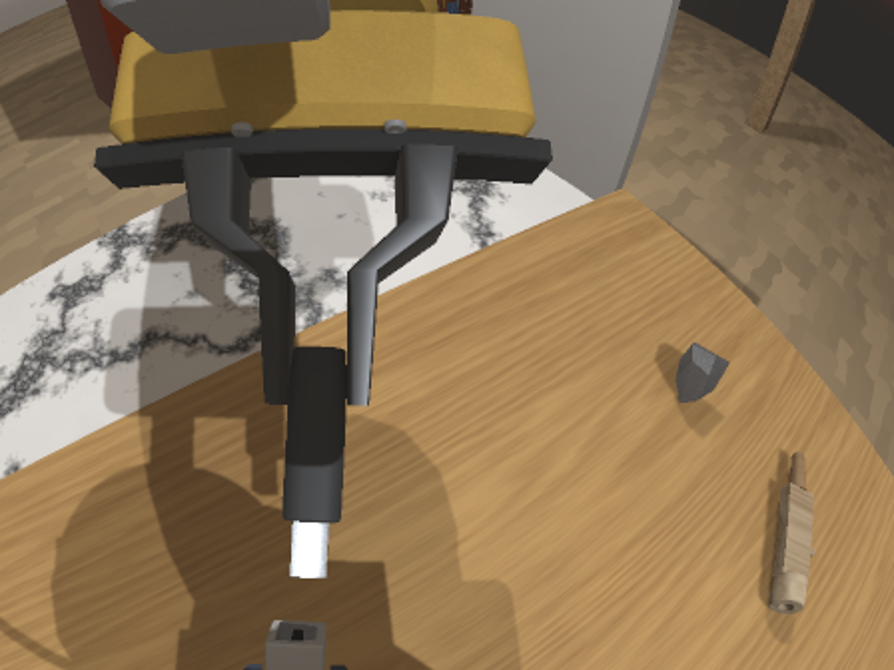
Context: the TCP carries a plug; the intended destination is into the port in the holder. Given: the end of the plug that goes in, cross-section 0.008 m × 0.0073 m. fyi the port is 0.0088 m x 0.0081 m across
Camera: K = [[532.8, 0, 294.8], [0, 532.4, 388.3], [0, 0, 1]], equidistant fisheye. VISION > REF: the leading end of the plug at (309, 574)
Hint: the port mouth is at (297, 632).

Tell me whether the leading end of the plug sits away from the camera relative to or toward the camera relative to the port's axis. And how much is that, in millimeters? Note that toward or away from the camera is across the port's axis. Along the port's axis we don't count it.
away, 3.8 mm
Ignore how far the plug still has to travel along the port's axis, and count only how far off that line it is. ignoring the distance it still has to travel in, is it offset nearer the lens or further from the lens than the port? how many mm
further from the lens, 3.8 mm
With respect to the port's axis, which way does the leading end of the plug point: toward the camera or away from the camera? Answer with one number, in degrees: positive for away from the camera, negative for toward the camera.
-8
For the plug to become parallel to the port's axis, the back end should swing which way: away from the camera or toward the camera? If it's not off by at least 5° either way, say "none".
toward
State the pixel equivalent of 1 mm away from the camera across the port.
2.0
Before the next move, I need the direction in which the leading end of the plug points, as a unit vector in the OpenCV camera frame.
[-0.05, 0.99, -0.15]
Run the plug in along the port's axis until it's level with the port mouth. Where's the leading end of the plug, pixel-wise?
(308, 625)
